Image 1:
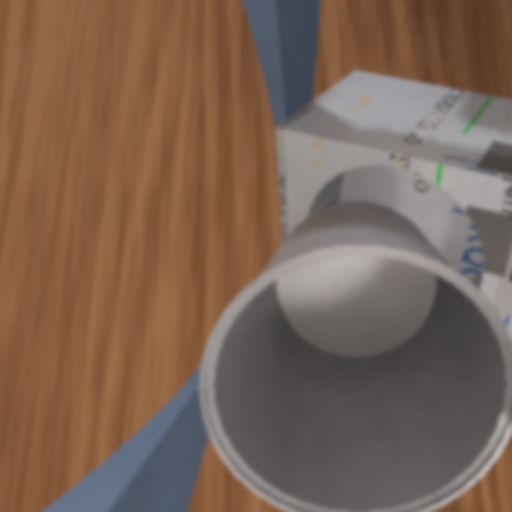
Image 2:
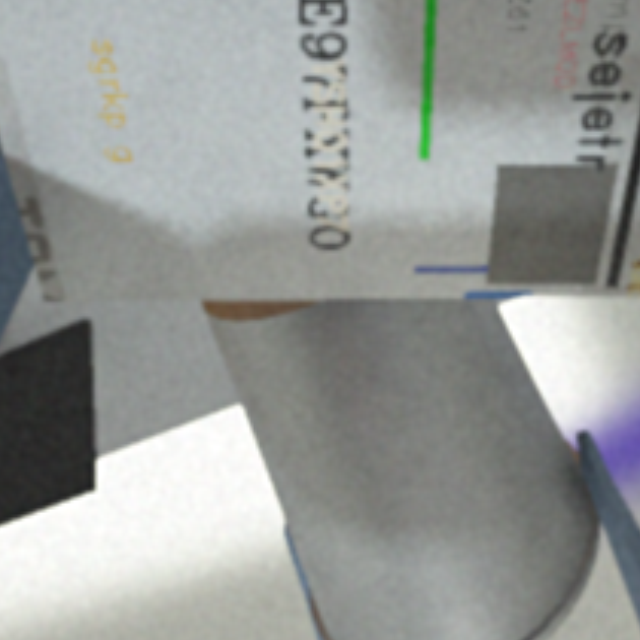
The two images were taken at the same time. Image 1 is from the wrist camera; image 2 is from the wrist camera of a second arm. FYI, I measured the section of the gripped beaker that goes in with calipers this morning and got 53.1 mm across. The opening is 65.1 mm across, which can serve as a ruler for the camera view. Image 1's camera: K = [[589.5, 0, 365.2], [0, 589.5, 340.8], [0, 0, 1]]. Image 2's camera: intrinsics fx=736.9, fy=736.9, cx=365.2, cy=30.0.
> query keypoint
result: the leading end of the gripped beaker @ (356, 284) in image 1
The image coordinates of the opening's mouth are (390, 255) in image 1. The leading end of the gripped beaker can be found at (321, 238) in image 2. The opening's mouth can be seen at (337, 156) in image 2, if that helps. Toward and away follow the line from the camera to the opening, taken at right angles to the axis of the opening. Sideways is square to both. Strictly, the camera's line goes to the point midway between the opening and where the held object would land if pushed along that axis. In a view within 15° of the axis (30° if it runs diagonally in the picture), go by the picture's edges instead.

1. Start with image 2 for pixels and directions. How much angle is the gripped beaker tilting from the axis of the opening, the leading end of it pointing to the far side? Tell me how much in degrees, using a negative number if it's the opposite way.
20
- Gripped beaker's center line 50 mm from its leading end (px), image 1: (359, 351)
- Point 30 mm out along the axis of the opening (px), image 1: (356, 304)
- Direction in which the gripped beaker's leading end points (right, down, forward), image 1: [-0.03, -0.42, 0.91]
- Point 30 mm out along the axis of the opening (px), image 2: (340, 271)
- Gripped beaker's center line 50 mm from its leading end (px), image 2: (410, 441)
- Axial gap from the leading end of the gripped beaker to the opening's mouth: 20.6 mm
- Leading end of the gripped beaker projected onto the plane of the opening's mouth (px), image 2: (317, 157)
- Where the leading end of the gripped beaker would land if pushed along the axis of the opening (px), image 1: (380, 252)
